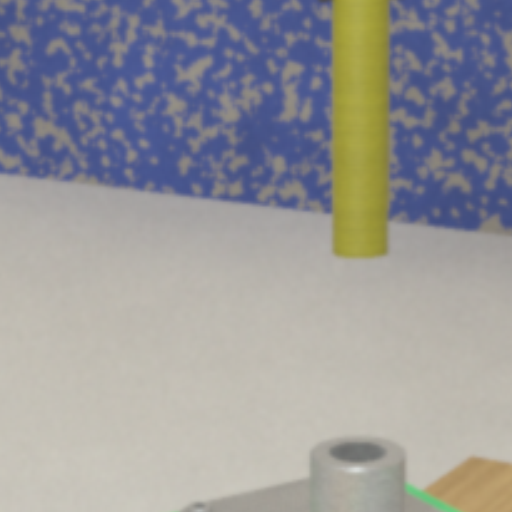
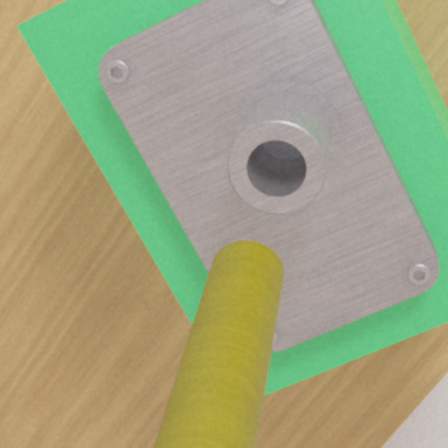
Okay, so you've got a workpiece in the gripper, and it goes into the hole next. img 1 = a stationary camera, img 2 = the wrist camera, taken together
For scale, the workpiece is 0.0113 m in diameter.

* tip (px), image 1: (360, 252)
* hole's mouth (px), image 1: (357, 452)
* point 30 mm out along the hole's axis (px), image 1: (359, 314)
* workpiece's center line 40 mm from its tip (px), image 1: (360, 53)
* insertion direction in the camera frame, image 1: [0.04, 0.90, 0.44]
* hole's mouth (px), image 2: (276, 168)
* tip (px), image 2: (247, 272)
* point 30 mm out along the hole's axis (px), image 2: (258, 229)
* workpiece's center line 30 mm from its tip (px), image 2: (216, 401)
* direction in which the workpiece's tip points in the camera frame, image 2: [0.05, -0.37, 0.93]
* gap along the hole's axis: 42.6 mm
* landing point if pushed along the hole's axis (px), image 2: (275, 175)
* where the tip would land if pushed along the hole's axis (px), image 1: (358, 449)
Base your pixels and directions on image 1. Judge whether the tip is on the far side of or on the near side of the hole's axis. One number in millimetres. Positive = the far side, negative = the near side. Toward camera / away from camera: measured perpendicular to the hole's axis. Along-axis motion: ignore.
1.5
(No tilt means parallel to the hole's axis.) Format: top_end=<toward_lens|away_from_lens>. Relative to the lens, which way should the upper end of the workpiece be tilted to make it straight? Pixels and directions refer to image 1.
top_end=toward_lens
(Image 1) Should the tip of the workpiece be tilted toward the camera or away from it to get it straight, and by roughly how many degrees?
Away from the camera, 5°
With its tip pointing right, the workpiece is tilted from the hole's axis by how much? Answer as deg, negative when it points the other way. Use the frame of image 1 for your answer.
1
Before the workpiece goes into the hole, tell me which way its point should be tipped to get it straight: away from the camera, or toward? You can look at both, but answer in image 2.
Away
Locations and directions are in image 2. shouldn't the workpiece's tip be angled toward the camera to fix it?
no
